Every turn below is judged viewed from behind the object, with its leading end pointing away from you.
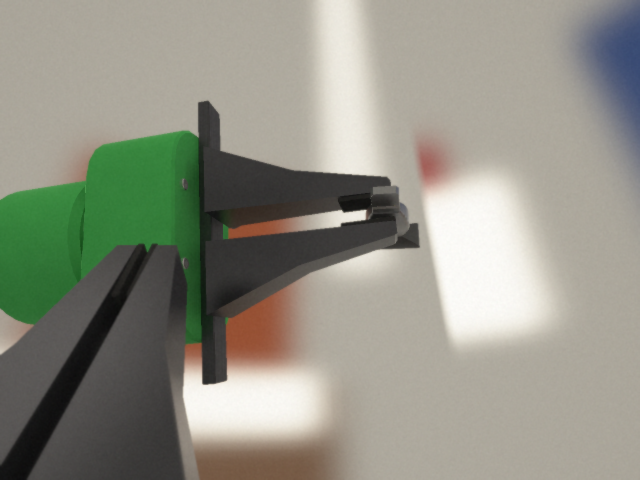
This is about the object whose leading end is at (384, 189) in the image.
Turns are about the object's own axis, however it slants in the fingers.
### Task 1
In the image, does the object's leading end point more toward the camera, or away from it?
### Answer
toward
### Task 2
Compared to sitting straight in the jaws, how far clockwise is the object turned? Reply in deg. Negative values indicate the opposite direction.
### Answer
-5
